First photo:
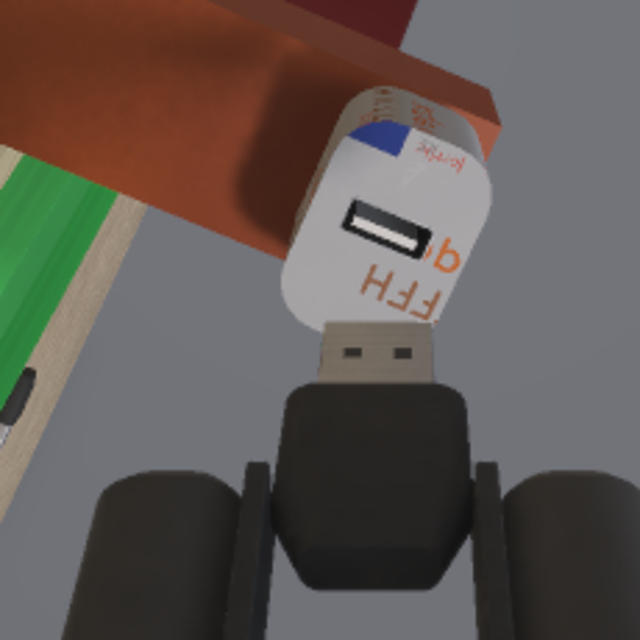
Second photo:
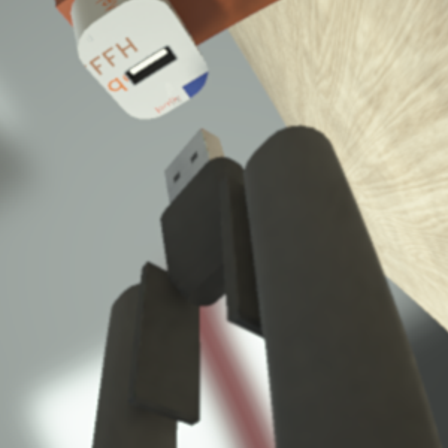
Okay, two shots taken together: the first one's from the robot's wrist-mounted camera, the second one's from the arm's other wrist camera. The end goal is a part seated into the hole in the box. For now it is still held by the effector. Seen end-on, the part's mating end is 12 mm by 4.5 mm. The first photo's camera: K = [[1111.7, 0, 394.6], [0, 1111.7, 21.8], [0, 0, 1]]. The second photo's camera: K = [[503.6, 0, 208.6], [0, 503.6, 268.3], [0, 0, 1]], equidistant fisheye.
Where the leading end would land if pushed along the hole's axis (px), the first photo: (382, 227)
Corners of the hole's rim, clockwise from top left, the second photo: (123, 72), (168, 44), (177, 58), (134, 85)
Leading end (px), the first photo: (378, 337)
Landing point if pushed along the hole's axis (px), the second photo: (153, 64)
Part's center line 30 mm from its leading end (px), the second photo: (218, 273)
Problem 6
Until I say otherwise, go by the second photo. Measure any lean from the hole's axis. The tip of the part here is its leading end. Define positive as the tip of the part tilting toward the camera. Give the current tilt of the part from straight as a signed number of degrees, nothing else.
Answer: -8
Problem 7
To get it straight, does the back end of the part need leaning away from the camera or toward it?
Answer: Away from the camera
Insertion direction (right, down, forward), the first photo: [0.00, -0.18, 0.98]
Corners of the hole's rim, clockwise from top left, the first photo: (353, 197), (434, 231), (420, 261), (339, 227)
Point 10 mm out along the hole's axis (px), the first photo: (386, 257)
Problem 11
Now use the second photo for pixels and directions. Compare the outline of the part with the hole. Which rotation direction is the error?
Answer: Counterclockwise
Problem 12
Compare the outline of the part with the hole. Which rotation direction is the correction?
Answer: Clockwise
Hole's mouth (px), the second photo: (150, 65)
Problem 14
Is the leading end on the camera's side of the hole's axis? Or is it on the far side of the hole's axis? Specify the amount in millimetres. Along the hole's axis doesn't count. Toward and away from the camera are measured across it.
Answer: Camera's side, 0.1 mm
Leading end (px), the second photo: (191, 154)
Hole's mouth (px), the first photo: (387, 229)
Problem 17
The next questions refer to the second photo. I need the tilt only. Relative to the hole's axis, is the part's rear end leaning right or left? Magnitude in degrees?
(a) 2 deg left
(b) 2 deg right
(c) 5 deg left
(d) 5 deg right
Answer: c
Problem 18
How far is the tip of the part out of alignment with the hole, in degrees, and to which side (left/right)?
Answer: 5 degrees, right
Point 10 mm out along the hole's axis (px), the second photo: (160, 88)
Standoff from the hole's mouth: 33.7 mm
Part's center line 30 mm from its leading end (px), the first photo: (370, 552)
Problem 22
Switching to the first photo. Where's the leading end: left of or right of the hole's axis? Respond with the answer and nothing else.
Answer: Left
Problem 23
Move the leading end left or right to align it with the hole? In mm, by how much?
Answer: Right, 0.7 mm
